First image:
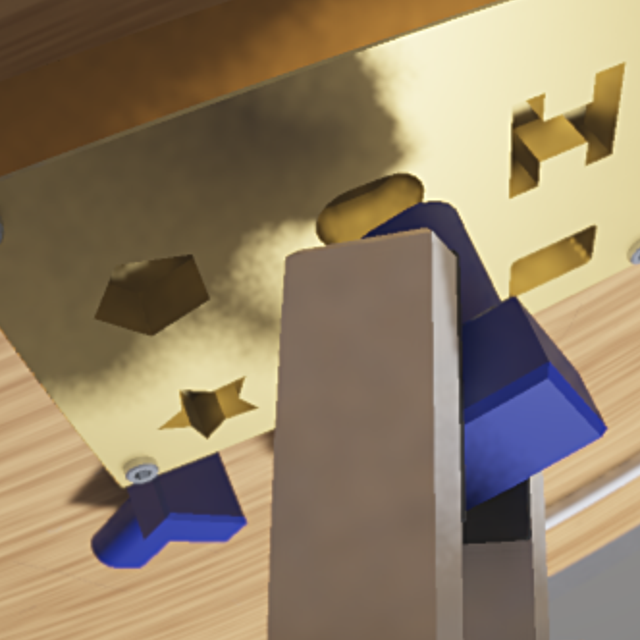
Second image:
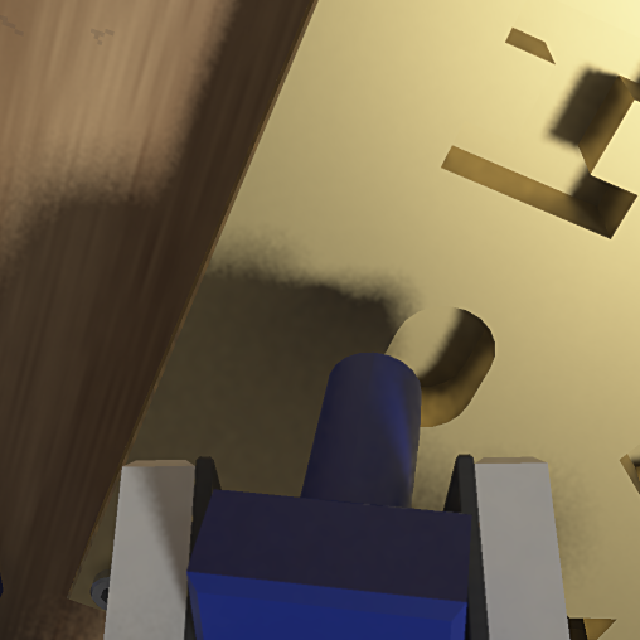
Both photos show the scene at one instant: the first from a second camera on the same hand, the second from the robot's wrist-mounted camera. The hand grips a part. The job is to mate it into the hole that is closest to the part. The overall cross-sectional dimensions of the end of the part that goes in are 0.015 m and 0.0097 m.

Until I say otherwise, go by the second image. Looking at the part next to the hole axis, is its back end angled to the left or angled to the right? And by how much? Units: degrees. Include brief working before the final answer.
Tip at (374, 408)
20 mm back along its center line: (347, 559)
If it were straight, that would be at (370, 541)
The difference has a component of 23.6 px to the left
At about 11.36 px/mm, that's 23.6 / 11.36 = 2.1 mm
Its back end leans asin(2.1 / 20) = 6° that way, so its tip points to the right
Final answer: 6° left
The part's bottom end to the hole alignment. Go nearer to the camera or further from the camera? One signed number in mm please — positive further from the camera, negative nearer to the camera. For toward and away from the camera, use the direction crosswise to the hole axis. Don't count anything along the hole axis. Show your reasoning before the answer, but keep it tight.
The second image: tip at (374, 408), hole at (433, 368)
The first image: tip at (406, 239), hole at (371, 211)
Let g be the gap along the axis, d the offset away from the second image's camera, and s the offset to the right in the second image
s ≈ -6.5 mm
In the second image it looks 3.8 mm out along the axis: 0.55 g + 0.84 d + 0.04 s = 3.8
In the first image it looks 5.3 mm out along the axis: 0.78 g + 0.11 d + 0.61 s = 5.3
Solving: g = 12.3 mm, d = -3.2 mm
Final answer: 3.2
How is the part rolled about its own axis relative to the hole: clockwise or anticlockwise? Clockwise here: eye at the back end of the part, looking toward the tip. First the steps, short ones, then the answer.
Across its tip, its midline runs from (328, 404) to (420, 412)
Matched to the hole, that would run from (331, 391) to (416, 426)
So it's rolled about 24° anticlockwise
Final answer: Anticlockwise
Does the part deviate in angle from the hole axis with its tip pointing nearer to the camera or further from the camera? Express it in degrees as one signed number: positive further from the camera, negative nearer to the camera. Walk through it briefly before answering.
If it were straight, the part would be seen about 35° from end-on
It's seen about 42° from end-on
Its back end leans 42 - 35 = 7° further from the camera, so its tip points nearer to the camera
Final answer: -7
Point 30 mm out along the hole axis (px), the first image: (471, 373)
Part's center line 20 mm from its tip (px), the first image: (458, 362)
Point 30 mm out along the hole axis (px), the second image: (444, 550)
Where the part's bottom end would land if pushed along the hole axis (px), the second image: (376, 345)
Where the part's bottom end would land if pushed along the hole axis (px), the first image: (366, 176)
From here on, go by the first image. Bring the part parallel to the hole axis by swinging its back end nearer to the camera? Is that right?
No
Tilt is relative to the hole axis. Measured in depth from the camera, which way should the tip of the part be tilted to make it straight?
Toward the camera
